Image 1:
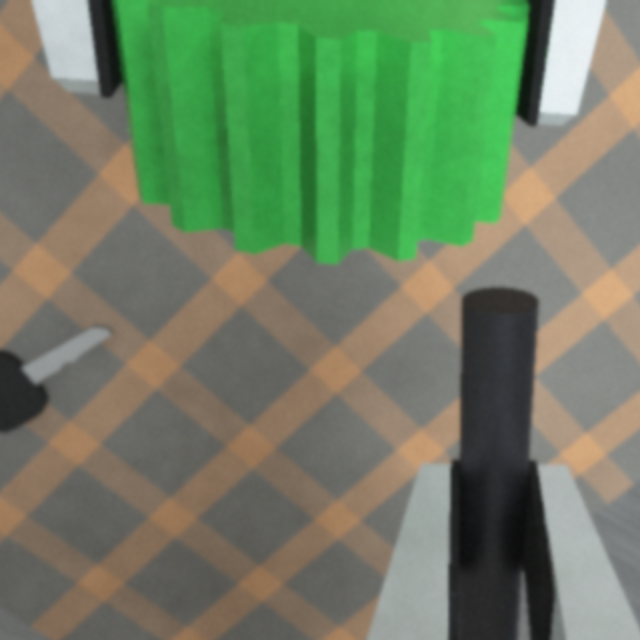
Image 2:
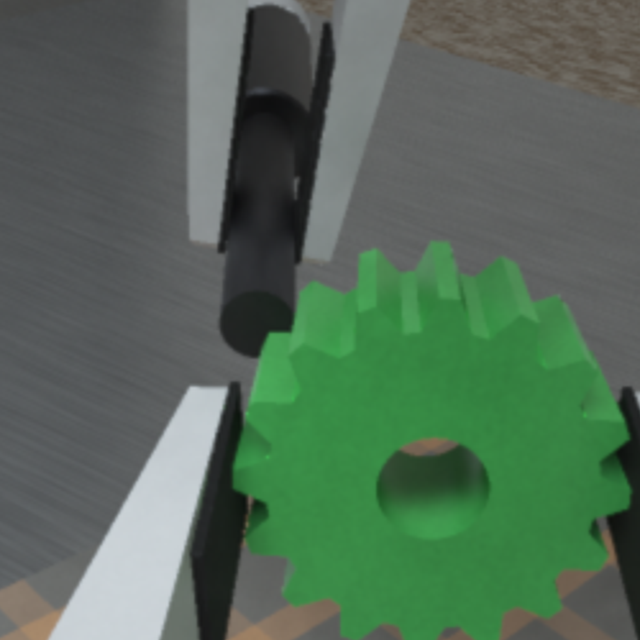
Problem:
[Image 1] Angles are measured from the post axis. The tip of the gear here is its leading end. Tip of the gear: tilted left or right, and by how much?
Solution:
Left by 5°

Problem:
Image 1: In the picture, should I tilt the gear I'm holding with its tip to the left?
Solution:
No

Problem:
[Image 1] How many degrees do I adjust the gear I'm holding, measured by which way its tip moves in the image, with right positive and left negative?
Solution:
5°

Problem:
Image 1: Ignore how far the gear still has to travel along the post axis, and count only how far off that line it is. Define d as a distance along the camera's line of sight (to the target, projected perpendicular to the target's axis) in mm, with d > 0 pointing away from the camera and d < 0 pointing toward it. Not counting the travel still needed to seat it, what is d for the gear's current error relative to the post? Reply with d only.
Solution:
2.0

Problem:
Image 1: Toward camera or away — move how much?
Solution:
2.0 mm toward the camera.

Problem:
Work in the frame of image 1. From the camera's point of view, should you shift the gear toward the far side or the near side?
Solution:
The near side

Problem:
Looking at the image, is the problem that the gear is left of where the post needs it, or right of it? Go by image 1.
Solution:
It's left of it.

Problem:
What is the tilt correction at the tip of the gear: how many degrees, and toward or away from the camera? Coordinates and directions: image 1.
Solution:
8° toward the camera

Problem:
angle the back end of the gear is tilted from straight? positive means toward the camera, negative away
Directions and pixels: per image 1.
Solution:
+8°
